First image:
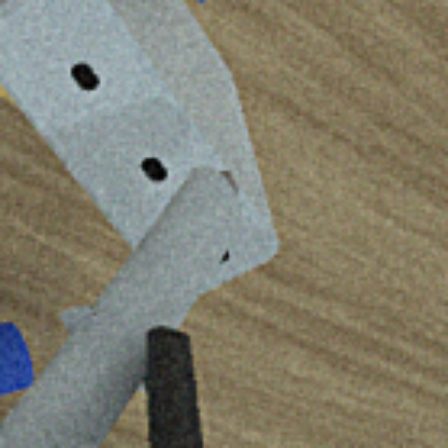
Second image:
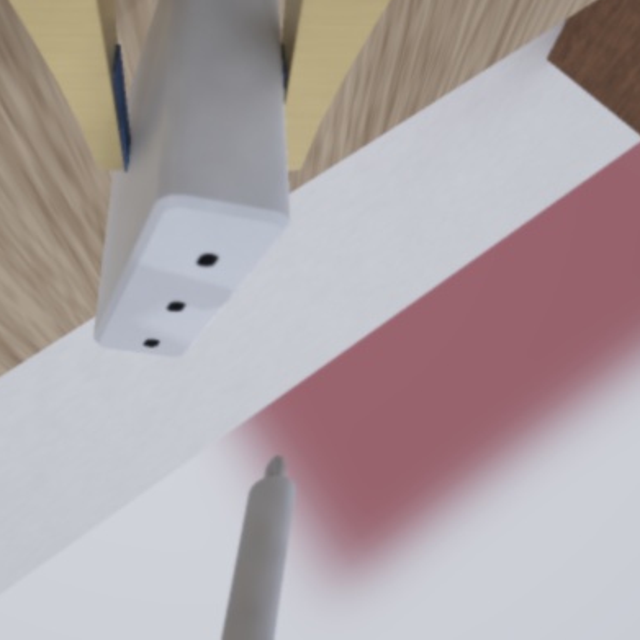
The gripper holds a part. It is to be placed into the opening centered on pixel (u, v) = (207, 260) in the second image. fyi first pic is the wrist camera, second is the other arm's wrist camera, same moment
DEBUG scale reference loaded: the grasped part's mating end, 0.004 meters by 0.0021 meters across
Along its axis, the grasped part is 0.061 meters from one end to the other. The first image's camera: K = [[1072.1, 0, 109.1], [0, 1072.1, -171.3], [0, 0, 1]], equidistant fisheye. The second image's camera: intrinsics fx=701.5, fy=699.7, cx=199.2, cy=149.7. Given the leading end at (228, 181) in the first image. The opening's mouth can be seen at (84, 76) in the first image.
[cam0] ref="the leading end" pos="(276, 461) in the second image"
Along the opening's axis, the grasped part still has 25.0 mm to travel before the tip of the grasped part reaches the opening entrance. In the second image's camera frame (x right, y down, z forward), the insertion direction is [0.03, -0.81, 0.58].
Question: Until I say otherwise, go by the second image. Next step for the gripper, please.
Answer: Tilt the part's back end 11.0 deg to the right and 23.1 deg further from the camera, pivoting on its leading end. Twist it 4.6 deg anticlockwise, as seen from its back end. Move the part 10 mm to the left and 13 mm nearer to the camera. Then guide it straight in.
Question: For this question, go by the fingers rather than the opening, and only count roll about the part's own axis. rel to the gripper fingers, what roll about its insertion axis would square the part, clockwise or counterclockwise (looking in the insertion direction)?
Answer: clockwise
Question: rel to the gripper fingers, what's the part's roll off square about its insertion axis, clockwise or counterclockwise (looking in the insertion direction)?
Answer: counterclockwise
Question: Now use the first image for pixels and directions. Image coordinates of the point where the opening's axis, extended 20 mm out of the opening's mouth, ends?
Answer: (86, 157)
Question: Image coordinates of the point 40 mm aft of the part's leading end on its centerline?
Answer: (88, 384)
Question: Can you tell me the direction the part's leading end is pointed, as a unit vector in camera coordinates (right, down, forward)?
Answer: [0.39, -0.16, 0.91]
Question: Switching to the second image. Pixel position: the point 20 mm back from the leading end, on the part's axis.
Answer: (252, 609)
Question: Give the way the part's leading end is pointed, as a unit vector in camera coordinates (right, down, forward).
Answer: [0.24, -0.51, 0.83]
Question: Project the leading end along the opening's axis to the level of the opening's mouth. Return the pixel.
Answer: (271, 296)
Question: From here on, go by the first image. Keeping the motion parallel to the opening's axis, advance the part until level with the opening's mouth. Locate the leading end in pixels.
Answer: (204, 77)
